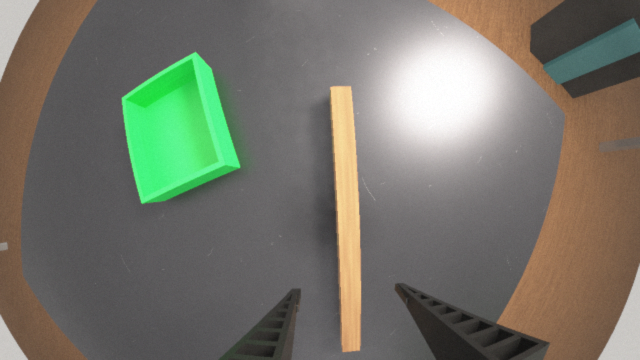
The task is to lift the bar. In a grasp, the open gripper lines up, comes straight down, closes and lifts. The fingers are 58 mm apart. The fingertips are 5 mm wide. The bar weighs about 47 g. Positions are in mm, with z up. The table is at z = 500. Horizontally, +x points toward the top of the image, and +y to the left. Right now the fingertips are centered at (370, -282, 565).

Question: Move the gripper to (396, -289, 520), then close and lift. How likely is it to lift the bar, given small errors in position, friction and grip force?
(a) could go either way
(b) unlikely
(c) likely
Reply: a
